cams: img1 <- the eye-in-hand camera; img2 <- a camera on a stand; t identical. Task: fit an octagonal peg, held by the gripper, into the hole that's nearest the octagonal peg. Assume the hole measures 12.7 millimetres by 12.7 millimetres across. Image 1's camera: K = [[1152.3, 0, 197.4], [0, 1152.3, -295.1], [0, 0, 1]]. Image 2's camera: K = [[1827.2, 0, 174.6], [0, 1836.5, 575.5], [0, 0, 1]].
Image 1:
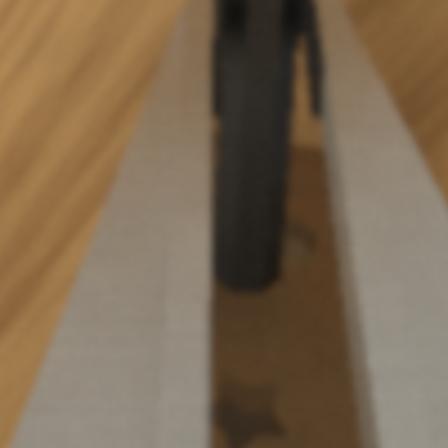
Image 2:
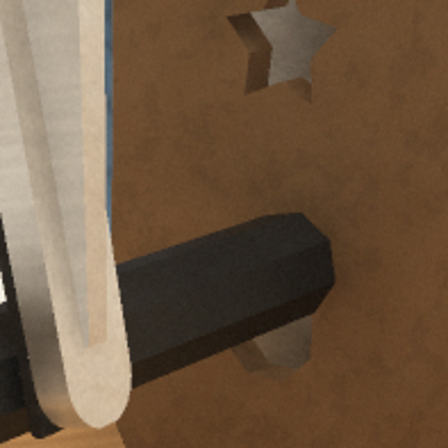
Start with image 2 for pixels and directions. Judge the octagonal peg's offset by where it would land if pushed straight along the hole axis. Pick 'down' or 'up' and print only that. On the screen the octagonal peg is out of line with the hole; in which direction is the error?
up
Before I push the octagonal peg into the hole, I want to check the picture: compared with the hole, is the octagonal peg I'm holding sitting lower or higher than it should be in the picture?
higher
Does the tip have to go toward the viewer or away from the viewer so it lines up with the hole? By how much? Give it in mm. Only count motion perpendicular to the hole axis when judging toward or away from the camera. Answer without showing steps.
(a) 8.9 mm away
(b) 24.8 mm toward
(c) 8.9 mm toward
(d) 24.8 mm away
a
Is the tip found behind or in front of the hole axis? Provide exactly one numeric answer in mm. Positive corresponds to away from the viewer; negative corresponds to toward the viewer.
-8.9
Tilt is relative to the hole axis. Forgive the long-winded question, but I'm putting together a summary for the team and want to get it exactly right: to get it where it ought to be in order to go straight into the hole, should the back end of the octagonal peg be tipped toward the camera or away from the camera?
Toward
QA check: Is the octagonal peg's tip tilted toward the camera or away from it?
The tip is tilted 2° toward the camera.
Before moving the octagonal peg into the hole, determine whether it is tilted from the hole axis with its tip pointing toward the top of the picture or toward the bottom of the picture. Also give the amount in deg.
1° down
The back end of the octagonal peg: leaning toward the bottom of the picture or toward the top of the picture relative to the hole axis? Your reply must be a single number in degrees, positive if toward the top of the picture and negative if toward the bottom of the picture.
1
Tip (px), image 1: (246, 265)
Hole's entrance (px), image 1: (281, 240)
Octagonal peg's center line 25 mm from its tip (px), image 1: (253, 149)
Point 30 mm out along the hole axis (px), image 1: (284, 105)
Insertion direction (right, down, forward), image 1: [0.00, 0.94, 0.34]
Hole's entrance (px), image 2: (268, 330)
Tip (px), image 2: (290, 263)
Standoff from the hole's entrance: 3.1 mm
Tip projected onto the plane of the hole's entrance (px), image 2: (303, 258)
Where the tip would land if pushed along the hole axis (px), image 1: (245, 278)
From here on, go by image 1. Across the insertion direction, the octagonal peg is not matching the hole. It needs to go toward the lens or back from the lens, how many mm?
Back from the lens, 9.0 mm.
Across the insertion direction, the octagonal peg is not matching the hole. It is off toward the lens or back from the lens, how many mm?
Toward the lens, 9.0 mm.
